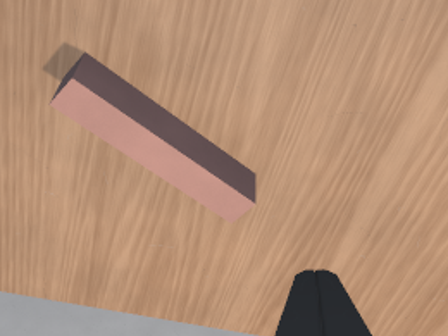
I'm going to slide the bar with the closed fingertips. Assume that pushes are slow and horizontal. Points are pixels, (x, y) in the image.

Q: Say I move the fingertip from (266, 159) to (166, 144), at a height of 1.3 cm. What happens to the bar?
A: It slides, and turns clockwise by about 15° (seen from above).
